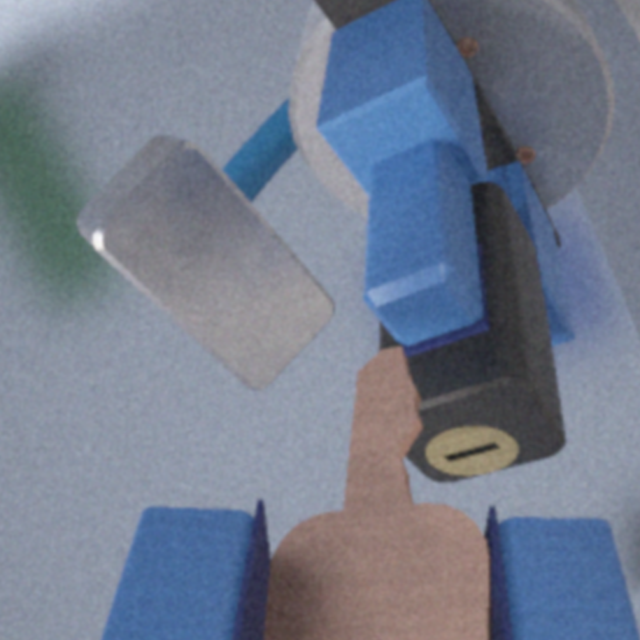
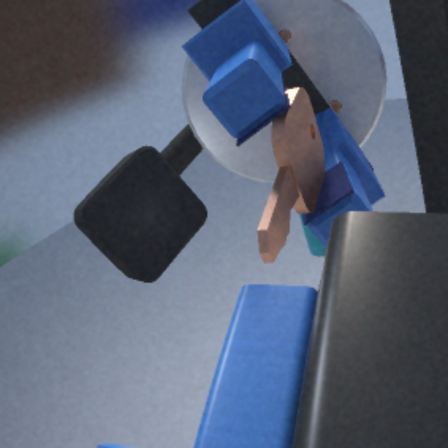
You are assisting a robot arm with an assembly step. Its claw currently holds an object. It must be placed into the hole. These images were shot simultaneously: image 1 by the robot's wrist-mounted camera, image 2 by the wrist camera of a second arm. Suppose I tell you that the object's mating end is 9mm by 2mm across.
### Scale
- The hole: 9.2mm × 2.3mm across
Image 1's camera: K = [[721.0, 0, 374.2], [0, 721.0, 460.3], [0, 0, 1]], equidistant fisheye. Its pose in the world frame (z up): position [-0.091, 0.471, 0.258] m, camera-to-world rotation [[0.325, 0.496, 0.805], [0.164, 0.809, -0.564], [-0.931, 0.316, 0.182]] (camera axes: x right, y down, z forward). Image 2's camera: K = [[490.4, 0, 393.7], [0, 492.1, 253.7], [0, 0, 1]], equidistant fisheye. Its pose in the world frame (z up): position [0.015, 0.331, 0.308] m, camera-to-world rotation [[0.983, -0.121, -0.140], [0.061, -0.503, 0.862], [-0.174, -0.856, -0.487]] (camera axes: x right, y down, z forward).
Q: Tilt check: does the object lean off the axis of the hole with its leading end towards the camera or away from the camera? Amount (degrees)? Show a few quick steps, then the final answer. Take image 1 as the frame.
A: Leading end at [393, 352]
30 mm back along its center line: [377, 567]
If it were straight, that would be at [391, 563]
The difference has a component of 4.4 px away from the camera
At about 3.53 px/mm, that's 4.4 / 3.53 = 1.2 mm
Its back end leans asin(1.2 / 30) = 2° that way, so its leading end points towards the camera
Answer: 2 deg towards
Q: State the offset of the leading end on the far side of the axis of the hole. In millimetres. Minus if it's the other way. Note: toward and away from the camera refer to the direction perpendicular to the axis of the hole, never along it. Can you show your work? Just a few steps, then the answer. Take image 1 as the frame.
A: Image 1: leading end at [393, 352], hole at [471, 452]
Image 2: leading end at [266, 258], hole at [417, 258]
Let g be the gap along the axis, d the offset away from image 1's camera, and s the offset to the right in image 1
s ≈ -10.9 mm
In image 1 it looks -13.7 mm out along the axis: 0.85 g + 0.52 d + 0.03 s = -13.7
In image 2 it looks -28.2 mm across the axis (right is positive): 0.93 d + 0.37 s = -28.2
Solving: g = 0.2 mm, d = -26.0 mm
Answer: -26.0
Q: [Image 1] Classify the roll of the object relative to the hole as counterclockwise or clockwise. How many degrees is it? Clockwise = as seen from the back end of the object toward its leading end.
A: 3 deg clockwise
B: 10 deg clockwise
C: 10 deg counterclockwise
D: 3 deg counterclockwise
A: B
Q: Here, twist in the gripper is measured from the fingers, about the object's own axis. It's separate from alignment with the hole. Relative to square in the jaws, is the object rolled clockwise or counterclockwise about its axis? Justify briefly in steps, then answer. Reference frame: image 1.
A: Across its leading end, its midline runs from [384, 354] to [403, 351]
Square in the fingers, that would run from [383, 352] to [404, 353]
So it's rolled about 21° counterclockwise
Answer: counterclockwise
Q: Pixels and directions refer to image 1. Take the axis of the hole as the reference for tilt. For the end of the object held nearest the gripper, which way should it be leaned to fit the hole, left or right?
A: right
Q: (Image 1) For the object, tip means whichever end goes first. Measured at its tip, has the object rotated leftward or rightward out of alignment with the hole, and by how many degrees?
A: Rightward, 3°
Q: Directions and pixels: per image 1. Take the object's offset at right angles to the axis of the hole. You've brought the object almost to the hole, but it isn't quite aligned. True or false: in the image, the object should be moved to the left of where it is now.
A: False
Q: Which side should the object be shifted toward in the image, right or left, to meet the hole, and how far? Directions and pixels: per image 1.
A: Right, 10.9 mm
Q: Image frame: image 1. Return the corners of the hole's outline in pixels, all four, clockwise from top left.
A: [443, 455], [495, 441], [500, 448], [449, 462]
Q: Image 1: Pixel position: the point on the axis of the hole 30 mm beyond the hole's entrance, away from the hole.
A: [479, 630]
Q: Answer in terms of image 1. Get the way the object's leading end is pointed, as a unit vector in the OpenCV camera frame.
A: [0.08, -0.88, 0.48]
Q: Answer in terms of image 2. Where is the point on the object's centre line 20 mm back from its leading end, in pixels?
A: [287, 191]
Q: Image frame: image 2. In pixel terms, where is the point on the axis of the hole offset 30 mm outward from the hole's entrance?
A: [416, 170]
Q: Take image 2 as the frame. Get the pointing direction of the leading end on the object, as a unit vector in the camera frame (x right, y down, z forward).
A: [-0.04, 0.71, -0.70]
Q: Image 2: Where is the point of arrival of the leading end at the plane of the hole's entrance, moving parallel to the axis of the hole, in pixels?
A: [266, 259]
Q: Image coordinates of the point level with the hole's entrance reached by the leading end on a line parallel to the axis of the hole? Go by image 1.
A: [393, 351]
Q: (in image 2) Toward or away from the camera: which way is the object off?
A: Away from the camera
